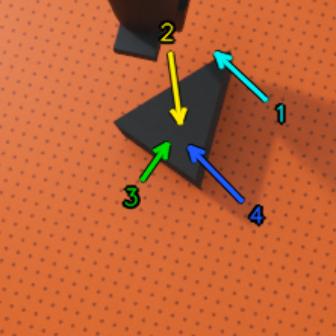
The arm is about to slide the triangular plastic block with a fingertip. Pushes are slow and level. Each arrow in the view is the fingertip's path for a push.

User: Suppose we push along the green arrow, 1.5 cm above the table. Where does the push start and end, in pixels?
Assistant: From (142, 179) to (167, 144)

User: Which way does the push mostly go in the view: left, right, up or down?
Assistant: up

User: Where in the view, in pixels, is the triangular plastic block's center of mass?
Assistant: (182, 123)

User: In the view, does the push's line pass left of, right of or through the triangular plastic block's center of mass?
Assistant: Through it

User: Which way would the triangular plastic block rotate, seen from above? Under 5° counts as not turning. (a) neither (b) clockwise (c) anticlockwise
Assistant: a
